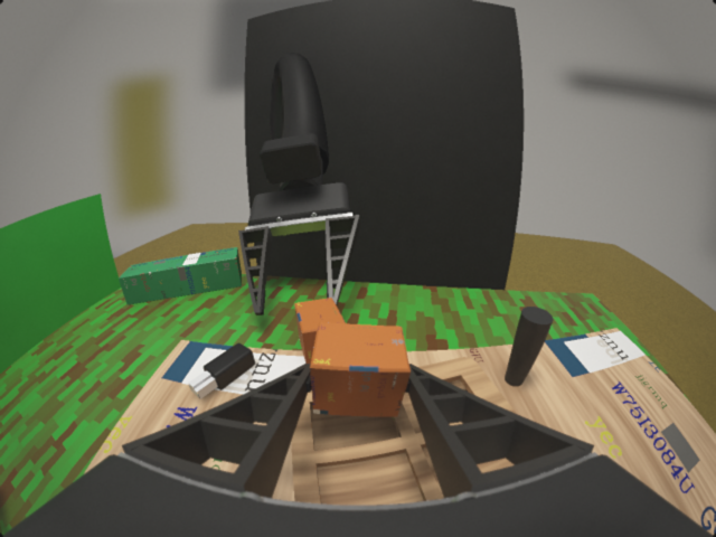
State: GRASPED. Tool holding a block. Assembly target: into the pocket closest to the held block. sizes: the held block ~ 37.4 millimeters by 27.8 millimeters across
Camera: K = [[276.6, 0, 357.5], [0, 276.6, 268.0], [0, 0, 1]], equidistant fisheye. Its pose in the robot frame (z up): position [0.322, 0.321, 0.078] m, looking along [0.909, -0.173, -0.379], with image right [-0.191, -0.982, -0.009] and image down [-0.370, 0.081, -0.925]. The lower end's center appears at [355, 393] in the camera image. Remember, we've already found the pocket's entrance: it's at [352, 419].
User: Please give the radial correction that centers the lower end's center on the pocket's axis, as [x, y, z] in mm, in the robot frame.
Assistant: [-5.0, 2.8, 0.0]
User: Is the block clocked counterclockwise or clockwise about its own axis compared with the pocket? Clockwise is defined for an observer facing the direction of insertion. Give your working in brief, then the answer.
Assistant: Across its lower end, its midline runs from [318, 391] to [392, 394]
Matched to the pocket, that would run from [318, 396] to [391, 389]
So it's rolled about 11° clockwise
Answer: Clockwise
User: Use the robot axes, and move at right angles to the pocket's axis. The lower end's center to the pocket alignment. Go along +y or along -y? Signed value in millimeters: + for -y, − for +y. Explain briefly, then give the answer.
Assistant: Move right ≈ -1.9 mm, along [-0.16, -0.99, 0.00]
Move to the far side ≈ -5.3 mm, along [0.99, -0.16, 0.00]
y: -1.9 × -0.99 + -5.3 × -0.16 = 2.7 mm
Answer: -2.7
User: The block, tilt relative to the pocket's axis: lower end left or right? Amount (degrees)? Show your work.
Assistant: Lower end at [355, 393]
30 mm back along its center line: [360, 349]
If it were straight, that would be at [354, 345]
The difference has a component of 5.3 px right
At about 2.43 px/mm, that's 5.3 / 2.43 = 2.2 mm
Its rear end leans asin(2.2 / 30) = 4° that way, so its lower end points left
Answer: 4° left
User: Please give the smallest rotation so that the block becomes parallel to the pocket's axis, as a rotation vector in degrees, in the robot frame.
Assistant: [-3, 5, 0]
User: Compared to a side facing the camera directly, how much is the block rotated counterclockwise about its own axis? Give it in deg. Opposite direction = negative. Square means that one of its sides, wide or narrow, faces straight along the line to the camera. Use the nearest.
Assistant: +4
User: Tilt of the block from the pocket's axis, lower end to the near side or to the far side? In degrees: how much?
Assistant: 4° to the far side
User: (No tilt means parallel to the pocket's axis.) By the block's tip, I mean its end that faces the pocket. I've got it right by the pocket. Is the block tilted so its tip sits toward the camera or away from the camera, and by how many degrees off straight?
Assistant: Tip away from the camera, 4°
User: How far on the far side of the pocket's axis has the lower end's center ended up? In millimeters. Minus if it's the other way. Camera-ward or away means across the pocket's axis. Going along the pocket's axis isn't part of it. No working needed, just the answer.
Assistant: +5.3
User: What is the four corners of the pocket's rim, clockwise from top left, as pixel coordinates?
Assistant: [309, 401], [384, 391], [401, 437], [314, 451]
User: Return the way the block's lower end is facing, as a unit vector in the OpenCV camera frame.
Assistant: [-0.07, 0.89, 0.45]
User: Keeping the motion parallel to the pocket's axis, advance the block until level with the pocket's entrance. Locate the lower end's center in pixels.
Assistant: [356, 411]
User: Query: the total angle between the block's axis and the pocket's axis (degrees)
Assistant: 6
